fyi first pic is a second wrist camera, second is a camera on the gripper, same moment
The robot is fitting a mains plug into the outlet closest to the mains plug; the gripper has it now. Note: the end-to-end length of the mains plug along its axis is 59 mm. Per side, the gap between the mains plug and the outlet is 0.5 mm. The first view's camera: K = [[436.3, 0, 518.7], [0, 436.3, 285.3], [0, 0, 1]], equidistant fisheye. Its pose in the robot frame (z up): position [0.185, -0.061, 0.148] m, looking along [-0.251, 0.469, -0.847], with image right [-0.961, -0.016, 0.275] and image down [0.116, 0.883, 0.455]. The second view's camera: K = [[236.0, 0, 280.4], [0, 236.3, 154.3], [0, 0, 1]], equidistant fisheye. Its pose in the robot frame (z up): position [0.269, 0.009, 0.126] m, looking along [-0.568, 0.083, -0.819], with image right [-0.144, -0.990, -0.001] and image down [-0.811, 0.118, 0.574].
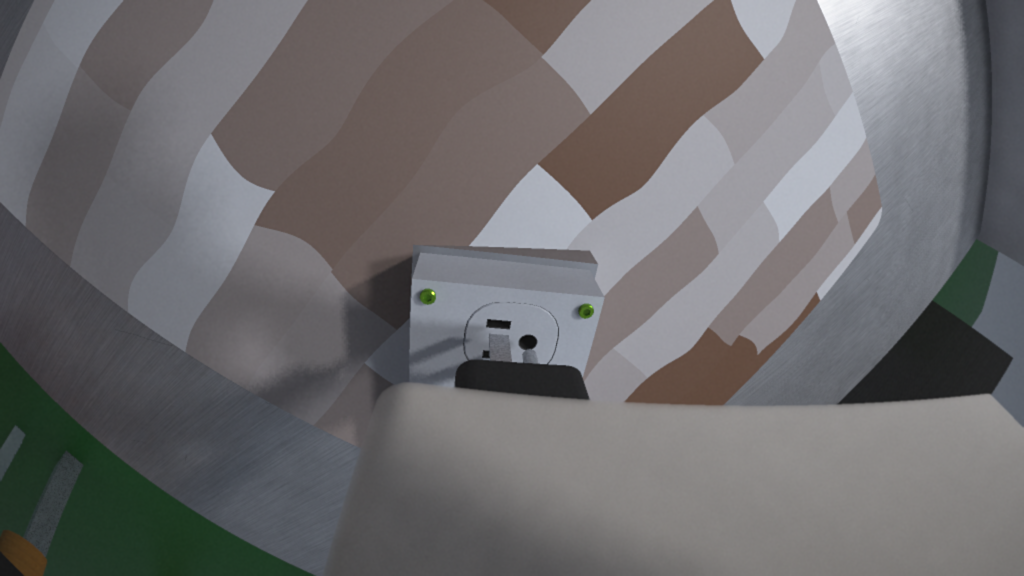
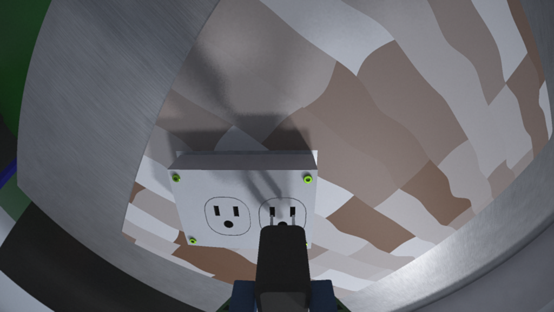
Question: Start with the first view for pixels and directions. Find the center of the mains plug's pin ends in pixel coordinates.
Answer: [511, 352]
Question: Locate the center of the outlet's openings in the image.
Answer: [511, 341]
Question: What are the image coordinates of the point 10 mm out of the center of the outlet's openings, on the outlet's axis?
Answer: [513, 358]
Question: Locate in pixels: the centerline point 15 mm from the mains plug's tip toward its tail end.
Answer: [515, 381]
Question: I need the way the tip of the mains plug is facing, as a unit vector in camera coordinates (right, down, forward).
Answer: [-0.09, -0.44, 0.89]
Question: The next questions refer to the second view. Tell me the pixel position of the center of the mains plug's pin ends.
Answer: [282, 225]
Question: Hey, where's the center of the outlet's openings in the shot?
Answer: [282, 218]
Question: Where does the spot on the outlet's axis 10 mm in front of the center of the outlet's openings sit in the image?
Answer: [282, 228]
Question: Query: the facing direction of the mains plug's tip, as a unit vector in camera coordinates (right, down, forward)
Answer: [0.00, -0.41, 0.91]
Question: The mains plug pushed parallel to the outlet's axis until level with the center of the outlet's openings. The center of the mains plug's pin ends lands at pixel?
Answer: [282, 217]
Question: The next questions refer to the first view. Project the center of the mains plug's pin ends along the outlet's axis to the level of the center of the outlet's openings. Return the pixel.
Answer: [510, 341]
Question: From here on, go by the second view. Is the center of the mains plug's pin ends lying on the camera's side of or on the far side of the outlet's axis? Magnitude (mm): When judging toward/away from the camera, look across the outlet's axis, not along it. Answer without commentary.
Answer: Camera's side, 0.3 mm
